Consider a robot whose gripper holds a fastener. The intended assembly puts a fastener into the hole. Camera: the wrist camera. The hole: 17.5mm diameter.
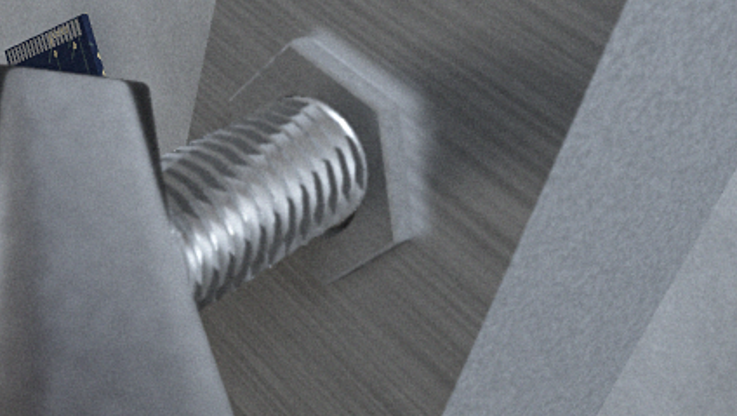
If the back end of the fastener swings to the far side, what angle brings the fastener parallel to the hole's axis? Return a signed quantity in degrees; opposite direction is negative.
11

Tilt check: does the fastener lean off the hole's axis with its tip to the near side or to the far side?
far side

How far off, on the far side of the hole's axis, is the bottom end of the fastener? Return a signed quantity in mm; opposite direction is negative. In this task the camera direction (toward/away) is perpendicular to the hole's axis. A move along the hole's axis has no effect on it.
-5

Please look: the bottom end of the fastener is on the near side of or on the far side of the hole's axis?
near side

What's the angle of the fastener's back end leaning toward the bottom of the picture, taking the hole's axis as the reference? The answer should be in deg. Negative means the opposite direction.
7

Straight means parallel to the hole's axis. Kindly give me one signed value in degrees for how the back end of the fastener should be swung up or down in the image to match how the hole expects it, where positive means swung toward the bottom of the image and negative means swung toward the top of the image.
-7°
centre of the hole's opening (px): (306, 166)
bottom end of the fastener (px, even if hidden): (309, 160)
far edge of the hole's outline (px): (263, 181)
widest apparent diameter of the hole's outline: 148 px
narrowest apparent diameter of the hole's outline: 94 px
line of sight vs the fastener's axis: 40°
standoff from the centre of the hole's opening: 3 mm
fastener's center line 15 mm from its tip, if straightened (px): (205, 195)
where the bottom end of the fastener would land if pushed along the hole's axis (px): (329, 153)
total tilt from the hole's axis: 13°
